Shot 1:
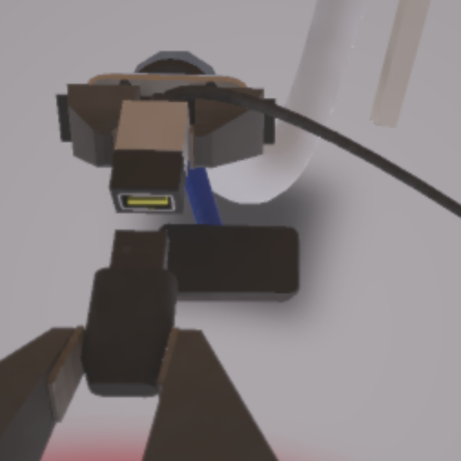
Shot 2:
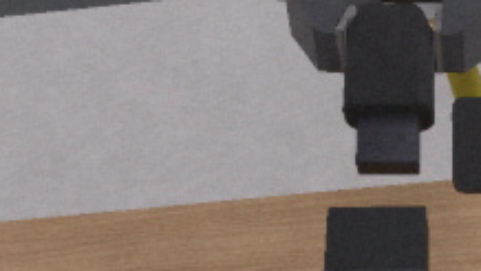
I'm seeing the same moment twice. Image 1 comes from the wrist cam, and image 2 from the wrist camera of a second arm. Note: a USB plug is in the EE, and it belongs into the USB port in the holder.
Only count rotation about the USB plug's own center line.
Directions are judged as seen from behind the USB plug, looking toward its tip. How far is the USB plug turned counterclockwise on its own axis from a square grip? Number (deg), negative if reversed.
0
